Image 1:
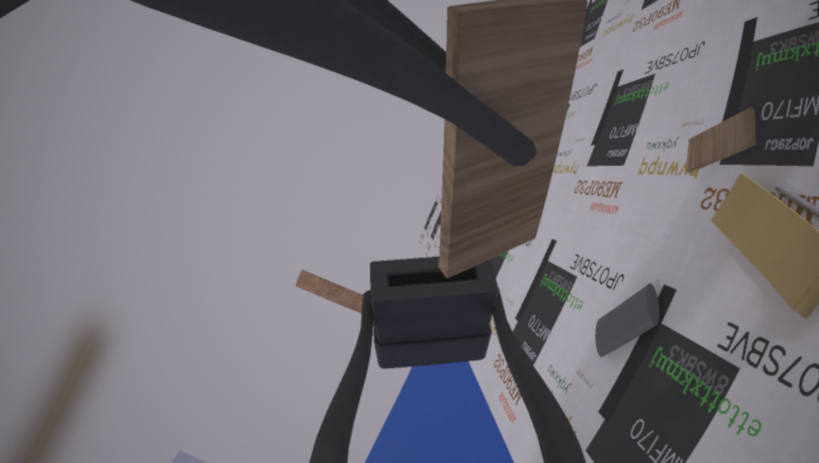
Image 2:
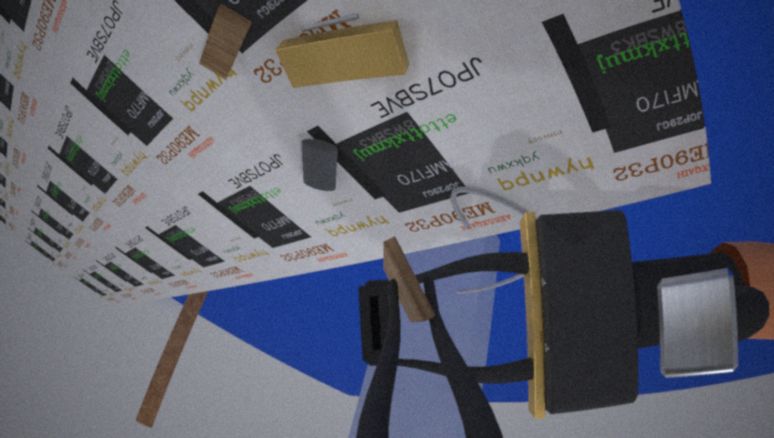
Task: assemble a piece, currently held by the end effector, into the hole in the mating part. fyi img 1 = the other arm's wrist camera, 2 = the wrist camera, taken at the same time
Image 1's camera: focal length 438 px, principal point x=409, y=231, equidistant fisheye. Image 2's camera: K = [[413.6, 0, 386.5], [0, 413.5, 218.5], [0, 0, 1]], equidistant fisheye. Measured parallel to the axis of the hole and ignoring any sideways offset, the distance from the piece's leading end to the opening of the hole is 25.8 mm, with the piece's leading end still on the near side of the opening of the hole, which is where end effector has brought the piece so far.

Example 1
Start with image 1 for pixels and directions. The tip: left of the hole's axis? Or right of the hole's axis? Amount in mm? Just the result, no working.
15.7 mm right

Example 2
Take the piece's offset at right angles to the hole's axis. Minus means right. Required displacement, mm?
15.7 mm

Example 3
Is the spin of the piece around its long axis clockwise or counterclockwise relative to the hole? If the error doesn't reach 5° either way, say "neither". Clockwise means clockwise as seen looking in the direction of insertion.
Counterclockwise

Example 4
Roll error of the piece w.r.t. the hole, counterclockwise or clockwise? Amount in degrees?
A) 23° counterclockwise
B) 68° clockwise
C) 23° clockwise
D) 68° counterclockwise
A

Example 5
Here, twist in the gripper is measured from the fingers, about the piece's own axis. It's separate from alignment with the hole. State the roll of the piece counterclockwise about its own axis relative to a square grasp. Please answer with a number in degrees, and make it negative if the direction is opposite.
23

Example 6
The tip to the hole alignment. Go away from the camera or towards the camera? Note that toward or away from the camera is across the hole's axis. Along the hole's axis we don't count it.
Away

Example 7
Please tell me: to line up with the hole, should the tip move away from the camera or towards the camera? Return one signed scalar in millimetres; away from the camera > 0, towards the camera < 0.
9.8

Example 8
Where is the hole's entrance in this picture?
x=432, y=276

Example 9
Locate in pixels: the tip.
x=489, y=252

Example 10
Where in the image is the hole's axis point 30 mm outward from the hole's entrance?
x=434, y=210

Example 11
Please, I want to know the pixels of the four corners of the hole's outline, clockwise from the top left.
x=388, y=274, x=475, y=267, x=477, y=278, x=388, y=285

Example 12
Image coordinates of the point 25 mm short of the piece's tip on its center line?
x=501, y=180

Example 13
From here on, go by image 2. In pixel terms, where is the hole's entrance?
x=375, y=322

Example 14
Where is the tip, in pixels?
x=400, y=293

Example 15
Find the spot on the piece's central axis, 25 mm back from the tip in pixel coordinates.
x=403, y=289

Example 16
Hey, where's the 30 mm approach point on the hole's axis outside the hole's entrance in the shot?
x=374, y=322

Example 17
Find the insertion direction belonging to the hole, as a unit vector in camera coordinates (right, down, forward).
[-0.01, 0.25, 0.97]

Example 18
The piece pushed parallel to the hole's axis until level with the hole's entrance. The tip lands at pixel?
x=398, y=297

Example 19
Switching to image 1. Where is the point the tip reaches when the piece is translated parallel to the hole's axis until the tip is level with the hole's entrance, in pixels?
x=479, y=306
